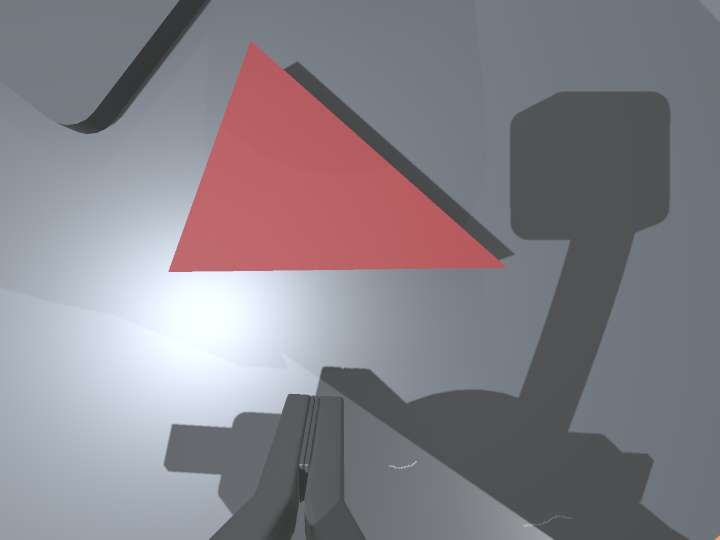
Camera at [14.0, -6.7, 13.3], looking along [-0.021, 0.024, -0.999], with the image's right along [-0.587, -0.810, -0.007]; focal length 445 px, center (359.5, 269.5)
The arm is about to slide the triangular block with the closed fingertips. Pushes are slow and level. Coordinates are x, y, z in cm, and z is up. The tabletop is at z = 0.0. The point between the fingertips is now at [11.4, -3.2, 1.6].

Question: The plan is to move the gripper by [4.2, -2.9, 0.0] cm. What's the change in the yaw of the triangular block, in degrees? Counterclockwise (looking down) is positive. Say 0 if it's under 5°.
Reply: 0
